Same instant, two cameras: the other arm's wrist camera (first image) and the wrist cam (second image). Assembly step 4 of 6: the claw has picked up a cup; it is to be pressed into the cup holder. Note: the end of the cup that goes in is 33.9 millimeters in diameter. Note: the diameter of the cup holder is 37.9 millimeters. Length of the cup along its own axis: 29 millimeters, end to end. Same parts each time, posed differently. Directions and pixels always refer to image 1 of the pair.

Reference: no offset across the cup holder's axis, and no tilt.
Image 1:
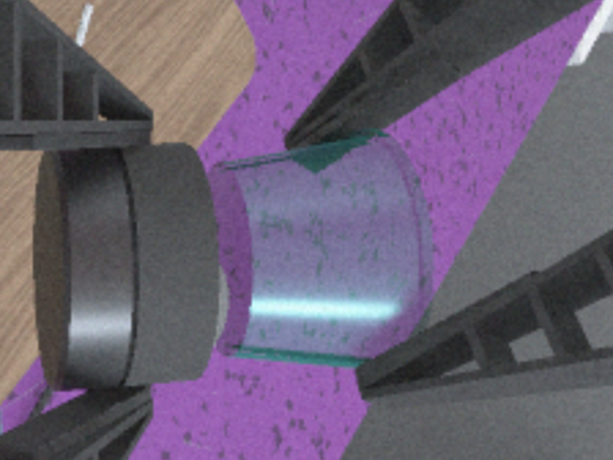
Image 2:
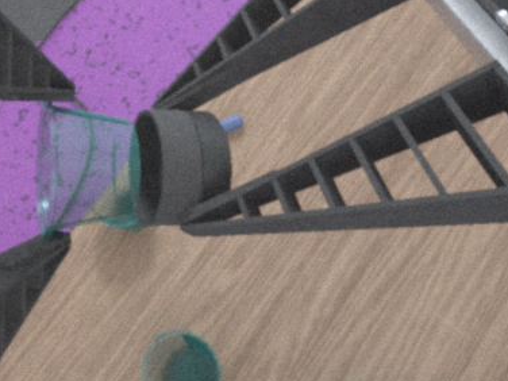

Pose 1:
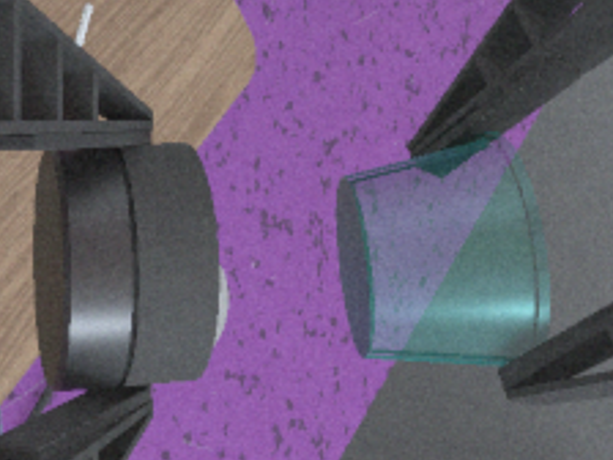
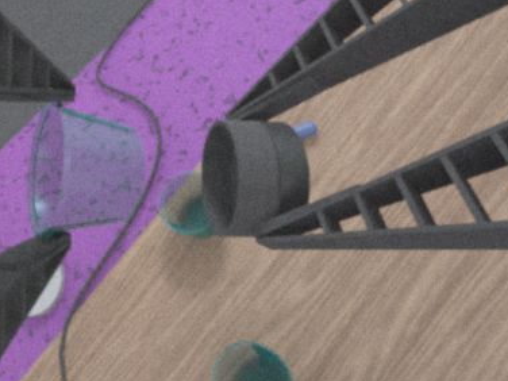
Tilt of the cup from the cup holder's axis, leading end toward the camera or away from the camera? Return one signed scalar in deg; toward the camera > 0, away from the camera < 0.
-16

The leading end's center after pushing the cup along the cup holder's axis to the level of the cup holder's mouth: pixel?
[180, 274]

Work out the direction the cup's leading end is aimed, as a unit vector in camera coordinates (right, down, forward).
[-0.99, 0.09, -0.06]

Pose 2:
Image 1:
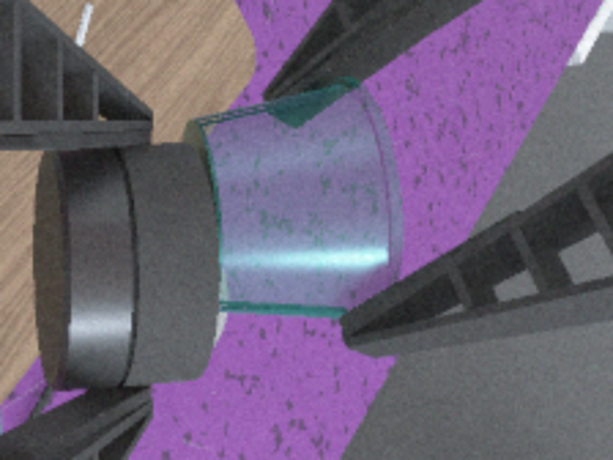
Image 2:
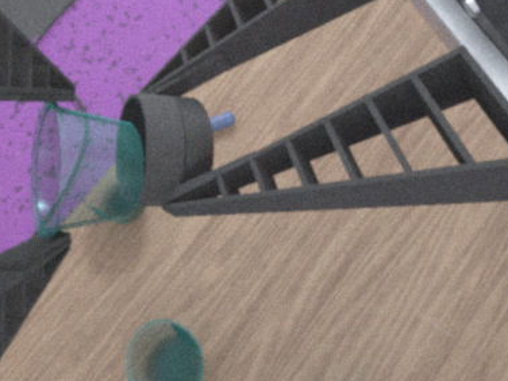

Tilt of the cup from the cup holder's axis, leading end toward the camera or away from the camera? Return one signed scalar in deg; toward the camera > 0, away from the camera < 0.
-5

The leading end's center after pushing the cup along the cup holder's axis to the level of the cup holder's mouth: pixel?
[183, 214]

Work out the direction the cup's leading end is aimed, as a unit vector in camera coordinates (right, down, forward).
[-0.97, 0.06, -0.23]
